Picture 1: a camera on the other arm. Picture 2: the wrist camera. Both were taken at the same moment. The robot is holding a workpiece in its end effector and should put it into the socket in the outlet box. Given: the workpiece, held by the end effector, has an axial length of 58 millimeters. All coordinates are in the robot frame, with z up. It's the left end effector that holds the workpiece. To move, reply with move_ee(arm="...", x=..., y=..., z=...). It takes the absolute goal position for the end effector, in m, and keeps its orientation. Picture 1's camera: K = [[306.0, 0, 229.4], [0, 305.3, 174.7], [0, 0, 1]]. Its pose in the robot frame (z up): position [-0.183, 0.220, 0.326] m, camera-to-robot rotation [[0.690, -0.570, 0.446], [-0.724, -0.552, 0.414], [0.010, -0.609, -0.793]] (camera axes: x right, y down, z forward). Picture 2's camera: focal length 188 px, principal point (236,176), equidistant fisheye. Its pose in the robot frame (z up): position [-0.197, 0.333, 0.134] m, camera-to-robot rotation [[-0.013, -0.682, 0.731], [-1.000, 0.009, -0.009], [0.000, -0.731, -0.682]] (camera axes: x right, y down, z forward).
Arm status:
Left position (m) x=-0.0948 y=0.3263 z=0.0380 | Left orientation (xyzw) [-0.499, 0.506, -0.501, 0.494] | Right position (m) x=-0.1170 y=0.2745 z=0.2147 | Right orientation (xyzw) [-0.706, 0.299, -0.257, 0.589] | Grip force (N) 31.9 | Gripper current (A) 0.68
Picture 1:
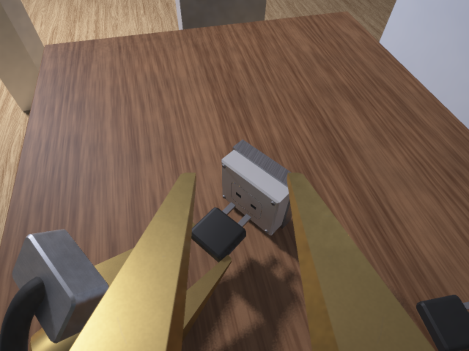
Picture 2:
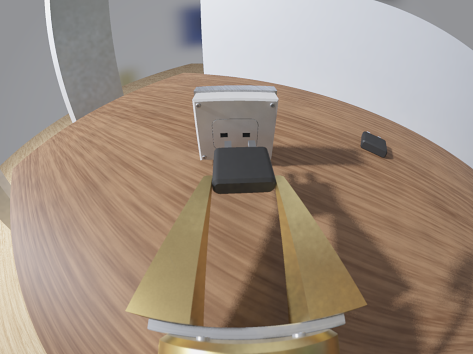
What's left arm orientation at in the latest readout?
[-0.499, 0.506, -0.501, 0.494]
